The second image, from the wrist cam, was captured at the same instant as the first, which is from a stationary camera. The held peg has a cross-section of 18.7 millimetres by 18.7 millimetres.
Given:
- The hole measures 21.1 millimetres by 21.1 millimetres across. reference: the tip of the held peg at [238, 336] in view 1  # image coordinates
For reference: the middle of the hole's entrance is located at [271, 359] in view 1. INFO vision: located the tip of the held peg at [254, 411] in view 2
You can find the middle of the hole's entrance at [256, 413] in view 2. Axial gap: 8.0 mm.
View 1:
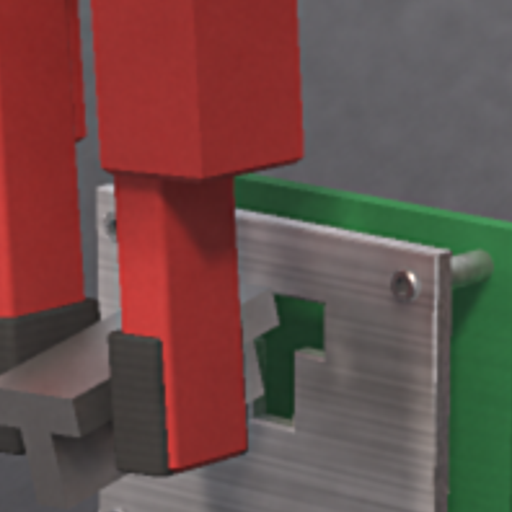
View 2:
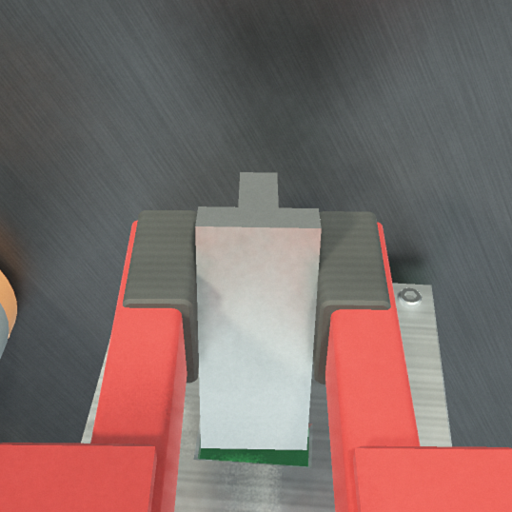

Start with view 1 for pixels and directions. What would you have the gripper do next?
Tilt the held peg's back end 11° toward the top of the picture and 4° to the near side, pivoting on its tip. Turn it 4° clockwise, as seen from its back end. Move the held peg 4.7 mm toward the bottom of the picture and 1.9 mm to the far side. Then push it straight in.

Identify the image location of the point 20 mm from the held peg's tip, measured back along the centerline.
[153, 385]

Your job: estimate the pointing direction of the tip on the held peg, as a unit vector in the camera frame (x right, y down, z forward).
[0.58, -0.41, 0.71]

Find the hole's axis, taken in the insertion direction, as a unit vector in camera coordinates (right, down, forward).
[0.58, -0.21, 0.78]

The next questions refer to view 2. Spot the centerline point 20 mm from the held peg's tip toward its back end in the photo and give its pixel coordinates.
[255, 325]

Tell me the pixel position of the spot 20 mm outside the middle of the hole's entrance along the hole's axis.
[257, 349]

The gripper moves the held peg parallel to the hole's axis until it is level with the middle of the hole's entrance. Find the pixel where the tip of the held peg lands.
[254, 436]

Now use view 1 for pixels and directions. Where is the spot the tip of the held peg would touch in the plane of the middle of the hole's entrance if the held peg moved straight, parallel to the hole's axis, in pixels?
[272, 328]

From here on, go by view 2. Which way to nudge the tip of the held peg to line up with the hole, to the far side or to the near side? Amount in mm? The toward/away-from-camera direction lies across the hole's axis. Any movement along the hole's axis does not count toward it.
5.1 mm to the far side

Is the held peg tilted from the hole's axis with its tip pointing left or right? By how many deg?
1° left

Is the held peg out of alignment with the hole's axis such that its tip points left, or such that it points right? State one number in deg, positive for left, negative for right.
1
